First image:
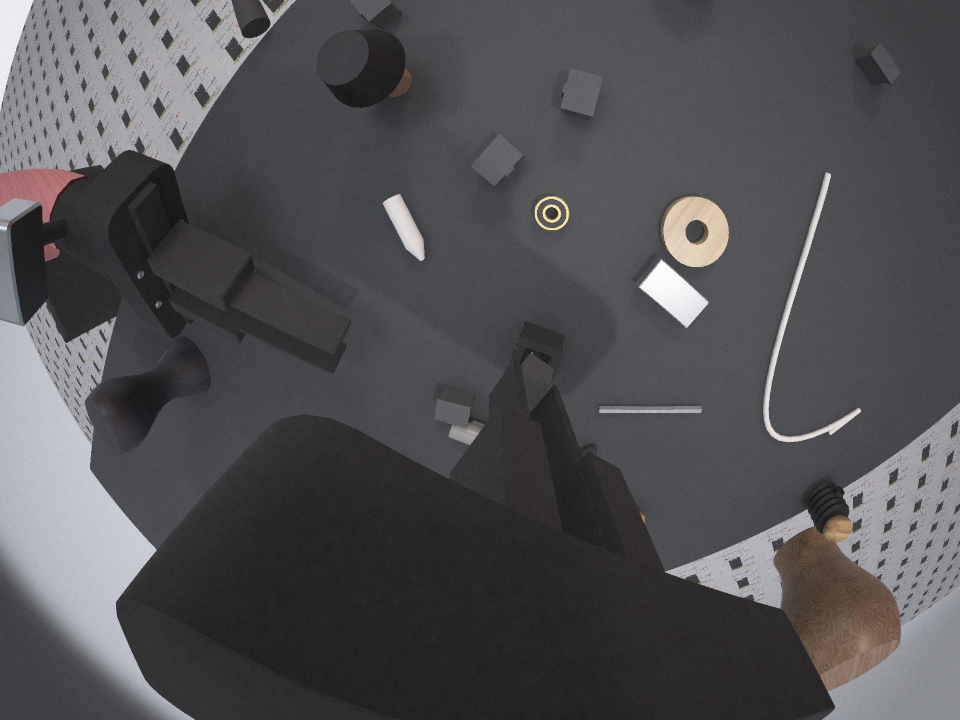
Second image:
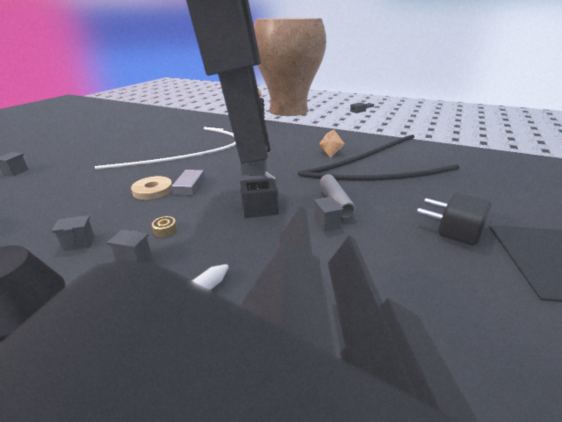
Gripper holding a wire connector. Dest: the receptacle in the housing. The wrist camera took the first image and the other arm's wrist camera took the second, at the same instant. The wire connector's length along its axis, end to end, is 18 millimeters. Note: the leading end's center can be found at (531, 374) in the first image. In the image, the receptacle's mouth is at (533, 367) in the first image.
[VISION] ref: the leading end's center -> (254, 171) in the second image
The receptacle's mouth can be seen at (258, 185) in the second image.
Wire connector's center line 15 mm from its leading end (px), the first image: (526, 389)
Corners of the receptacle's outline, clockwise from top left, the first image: (525, 347), (553, 356), (540, 387), (513, 378)
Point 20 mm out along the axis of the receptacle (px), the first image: (529, 386)
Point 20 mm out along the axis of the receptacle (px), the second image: (257, 162)
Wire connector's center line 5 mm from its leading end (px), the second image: (253, 165)
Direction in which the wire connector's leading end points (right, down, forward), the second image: [0.00, 0.82, 0.57]
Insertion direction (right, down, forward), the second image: [0.01, 0.86, 0.52]
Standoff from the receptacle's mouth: 12.8 mm
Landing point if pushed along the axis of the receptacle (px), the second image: (255, 185)
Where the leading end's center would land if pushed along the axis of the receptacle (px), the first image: (534, 363)

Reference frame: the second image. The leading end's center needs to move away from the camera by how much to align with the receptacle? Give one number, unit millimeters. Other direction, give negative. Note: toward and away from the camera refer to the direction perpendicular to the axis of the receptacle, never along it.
0.6

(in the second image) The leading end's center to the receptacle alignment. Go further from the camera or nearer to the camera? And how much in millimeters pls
Further, 0.6 mm

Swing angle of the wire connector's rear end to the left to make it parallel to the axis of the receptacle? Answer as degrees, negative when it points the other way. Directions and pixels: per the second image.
0

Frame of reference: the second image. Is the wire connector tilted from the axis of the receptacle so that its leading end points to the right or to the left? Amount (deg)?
0°

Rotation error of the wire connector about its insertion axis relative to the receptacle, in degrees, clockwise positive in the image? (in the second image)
+15

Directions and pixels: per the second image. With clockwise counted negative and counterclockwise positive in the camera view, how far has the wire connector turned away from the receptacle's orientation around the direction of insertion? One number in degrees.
-15°
